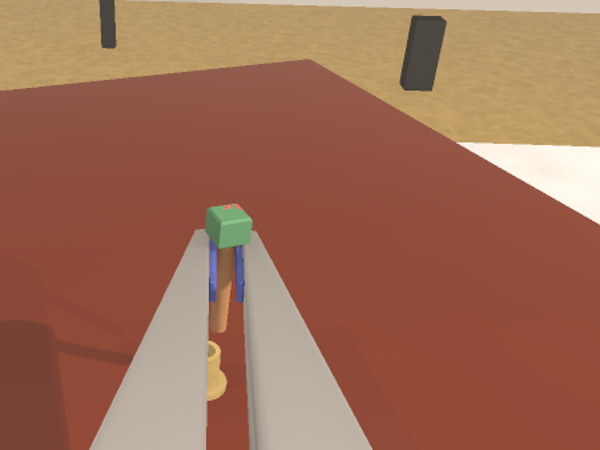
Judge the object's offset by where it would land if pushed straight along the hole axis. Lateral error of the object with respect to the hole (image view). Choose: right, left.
Right
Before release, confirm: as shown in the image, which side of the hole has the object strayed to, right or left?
Right
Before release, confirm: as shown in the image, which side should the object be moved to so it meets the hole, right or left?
Left
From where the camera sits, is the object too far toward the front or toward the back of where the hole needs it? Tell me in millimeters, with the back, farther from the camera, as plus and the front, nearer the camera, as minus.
+2.7 mm
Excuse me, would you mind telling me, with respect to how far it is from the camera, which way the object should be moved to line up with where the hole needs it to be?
Nearer the camera
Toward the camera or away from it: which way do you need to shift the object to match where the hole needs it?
Toward
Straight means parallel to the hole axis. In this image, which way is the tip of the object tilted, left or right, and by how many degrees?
Left, 2 degrees
